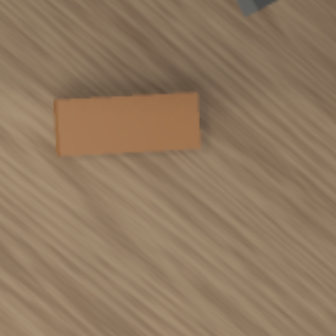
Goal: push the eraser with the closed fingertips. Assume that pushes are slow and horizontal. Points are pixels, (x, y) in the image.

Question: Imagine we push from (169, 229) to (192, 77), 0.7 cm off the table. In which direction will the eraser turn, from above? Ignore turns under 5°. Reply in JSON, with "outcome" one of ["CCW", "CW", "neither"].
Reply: {"outcome": "CCW"}

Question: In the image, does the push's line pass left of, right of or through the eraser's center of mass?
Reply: Right of it

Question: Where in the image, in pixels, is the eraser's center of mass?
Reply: (126, 124)

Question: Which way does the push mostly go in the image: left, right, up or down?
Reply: up
